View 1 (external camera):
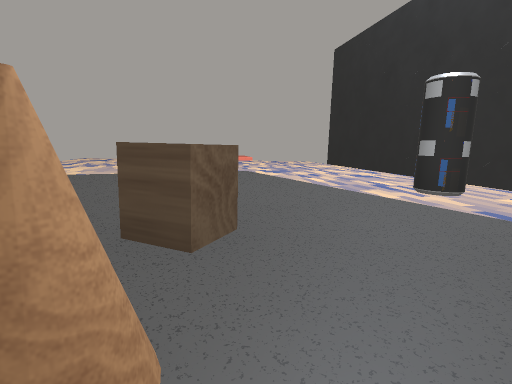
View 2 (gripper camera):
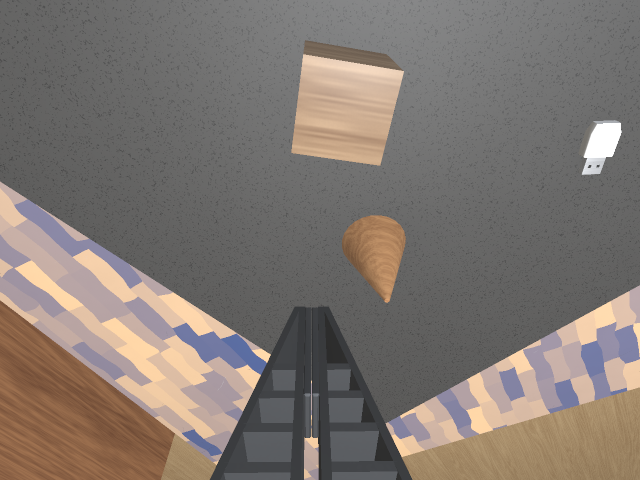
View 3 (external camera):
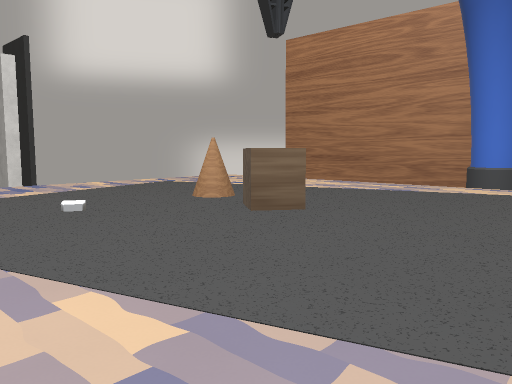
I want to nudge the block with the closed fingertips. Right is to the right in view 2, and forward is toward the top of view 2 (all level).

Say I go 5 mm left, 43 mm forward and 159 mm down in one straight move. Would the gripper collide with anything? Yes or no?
Yes
